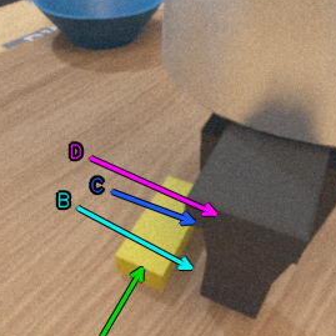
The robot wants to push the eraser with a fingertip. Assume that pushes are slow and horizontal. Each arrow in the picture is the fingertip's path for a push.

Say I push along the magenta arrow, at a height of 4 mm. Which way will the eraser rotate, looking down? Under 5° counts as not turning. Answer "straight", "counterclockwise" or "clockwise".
clockwise

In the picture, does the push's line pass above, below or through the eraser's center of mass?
Above it

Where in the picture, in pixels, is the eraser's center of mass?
(165, 228)

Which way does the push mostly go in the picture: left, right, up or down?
right
